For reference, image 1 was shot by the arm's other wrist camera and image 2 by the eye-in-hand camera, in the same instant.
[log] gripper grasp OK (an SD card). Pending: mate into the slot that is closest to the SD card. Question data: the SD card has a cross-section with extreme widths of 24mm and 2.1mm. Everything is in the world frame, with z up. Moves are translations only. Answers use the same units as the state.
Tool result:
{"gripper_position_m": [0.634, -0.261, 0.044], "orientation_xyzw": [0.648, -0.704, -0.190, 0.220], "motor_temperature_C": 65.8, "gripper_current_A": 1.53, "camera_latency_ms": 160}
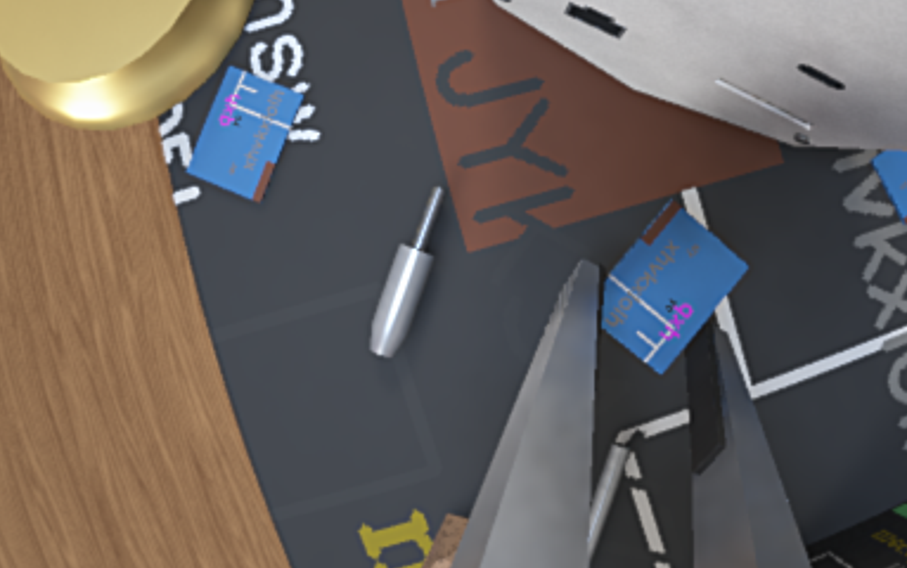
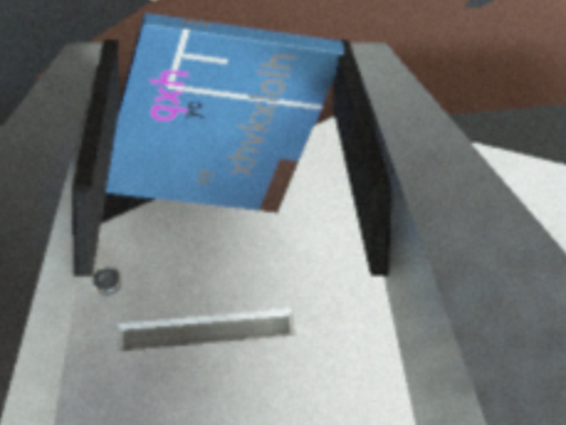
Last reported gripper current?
1.53 A
